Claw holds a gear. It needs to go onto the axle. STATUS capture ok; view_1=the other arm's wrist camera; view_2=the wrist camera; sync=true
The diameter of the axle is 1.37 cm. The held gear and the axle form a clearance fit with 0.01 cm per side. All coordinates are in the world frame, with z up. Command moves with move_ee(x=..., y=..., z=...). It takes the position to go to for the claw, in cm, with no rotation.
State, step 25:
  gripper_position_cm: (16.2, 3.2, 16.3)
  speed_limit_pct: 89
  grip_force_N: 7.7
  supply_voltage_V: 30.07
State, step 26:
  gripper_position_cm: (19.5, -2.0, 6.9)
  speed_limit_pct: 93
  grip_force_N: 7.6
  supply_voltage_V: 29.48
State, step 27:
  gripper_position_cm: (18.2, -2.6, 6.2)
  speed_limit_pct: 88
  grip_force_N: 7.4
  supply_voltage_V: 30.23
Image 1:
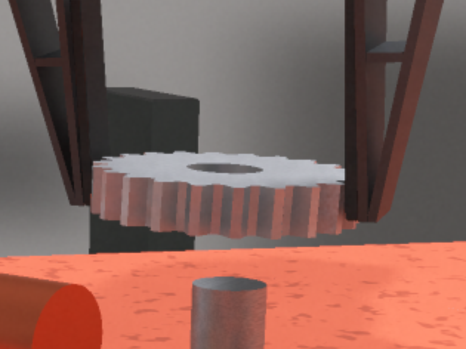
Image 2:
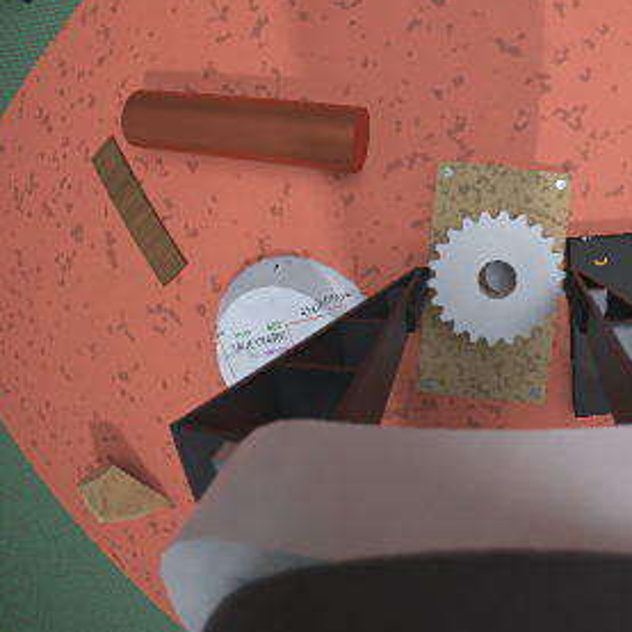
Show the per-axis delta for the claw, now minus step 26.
(-1.3, -0.6, -0.7)
